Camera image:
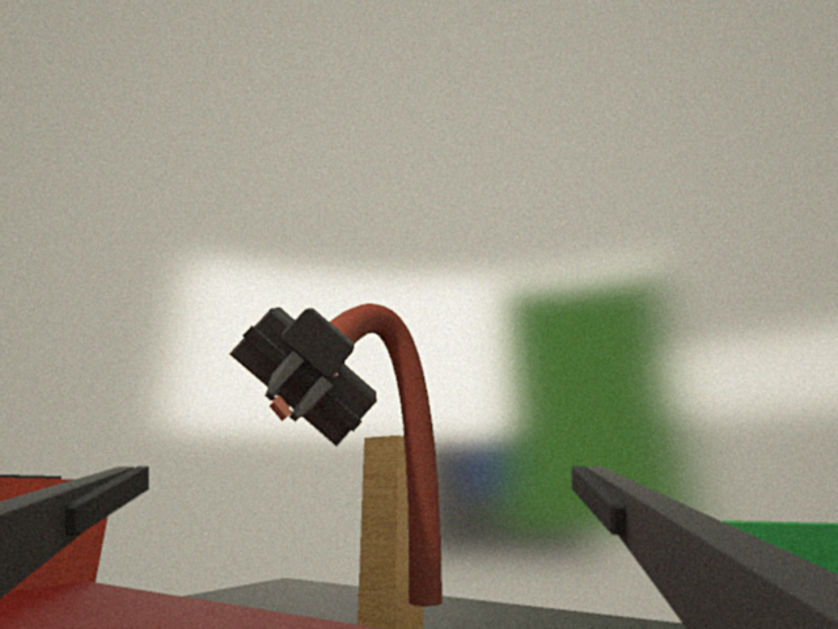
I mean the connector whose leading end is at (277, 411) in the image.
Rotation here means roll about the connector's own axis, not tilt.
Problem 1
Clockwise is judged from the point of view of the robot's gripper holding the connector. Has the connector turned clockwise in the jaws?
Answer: no

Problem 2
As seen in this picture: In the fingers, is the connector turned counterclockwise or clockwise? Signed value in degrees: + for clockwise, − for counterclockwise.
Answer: 9

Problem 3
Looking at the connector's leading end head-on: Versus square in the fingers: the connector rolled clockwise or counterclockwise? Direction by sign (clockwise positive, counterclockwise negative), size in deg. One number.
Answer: 9

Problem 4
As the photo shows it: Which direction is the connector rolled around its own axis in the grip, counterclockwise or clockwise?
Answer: clockwise
